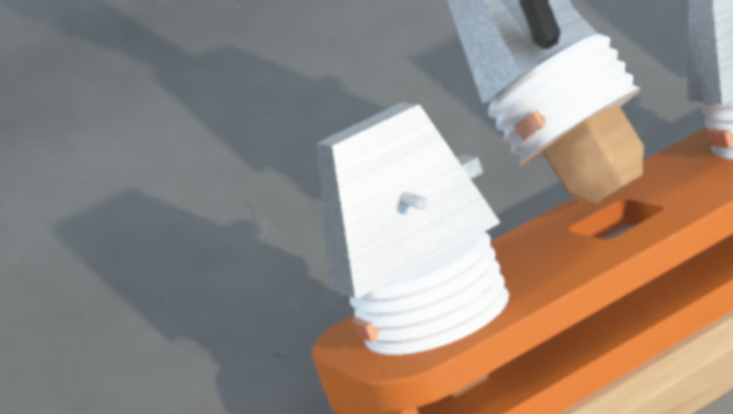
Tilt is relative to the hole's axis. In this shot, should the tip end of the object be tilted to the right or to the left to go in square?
It should be tilted to the left.
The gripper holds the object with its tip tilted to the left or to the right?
The tip is tilted to the right.
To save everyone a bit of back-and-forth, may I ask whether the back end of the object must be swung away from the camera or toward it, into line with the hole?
Toward
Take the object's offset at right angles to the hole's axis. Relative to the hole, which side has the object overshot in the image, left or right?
Right
